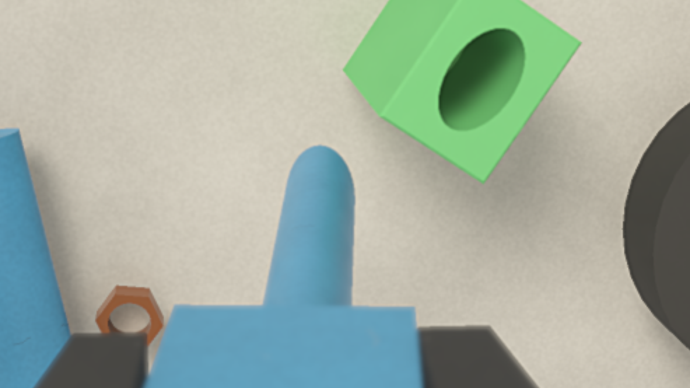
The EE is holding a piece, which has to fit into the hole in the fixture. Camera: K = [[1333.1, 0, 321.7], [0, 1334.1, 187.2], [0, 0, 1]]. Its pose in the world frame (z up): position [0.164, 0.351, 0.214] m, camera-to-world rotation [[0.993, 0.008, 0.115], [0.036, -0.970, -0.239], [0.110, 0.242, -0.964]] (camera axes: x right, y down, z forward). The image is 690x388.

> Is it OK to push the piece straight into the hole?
No. Swing the piece's tail end 8.3° right and 3.7° toward the top of the picture, pivoting on its tip. Turn it 34.4° clockwise, as seen from its tail end. Shift the piece 21.8 mm right and 15.6 mm toward the top of the picture. Then push it straight in.
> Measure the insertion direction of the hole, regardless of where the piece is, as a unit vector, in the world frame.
[0.00, 0.00, -1.00]
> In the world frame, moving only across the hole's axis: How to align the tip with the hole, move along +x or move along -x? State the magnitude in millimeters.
21.3 mm +x
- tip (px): (320, 199)
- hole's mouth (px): (481, 79)
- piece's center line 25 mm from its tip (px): (312, 266)
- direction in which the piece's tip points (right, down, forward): [0.03, -0.31, 0.95]
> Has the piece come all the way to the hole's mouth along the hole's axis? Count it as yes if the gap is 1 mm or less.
yes
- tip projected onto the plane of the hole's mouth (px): (319, 197)
